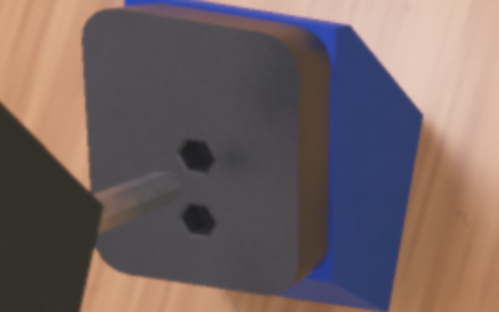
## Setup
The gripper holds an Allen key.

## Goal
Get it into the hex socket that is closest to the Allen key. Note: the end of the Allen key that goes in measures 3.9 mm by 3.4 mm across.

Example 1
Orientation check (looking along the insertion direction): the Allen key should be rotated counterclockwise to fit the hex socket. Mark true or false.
False
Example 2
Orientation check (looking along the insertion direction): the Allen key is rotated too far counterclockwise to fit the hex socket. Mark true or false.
True
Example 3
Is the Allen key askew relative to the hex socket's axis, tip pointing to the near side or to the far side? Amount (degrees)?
0°
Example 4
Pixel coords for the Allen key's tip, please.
[167, 185]
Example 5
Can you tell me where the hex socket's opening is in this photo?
[195, 157]
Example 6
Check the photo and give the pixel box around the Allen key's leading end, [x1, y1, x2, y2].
[151, 171, 183, 199]
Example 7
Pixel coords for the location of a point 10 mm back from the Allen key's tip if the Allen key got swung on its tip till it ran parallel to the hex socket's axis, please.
[121, 203]
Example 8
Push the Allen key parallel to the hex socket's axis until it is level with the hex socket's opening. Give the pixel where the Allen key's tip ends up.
[201, 172]
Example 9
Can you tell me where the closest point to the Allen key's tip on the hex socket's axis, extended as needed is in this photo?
[161, 170]
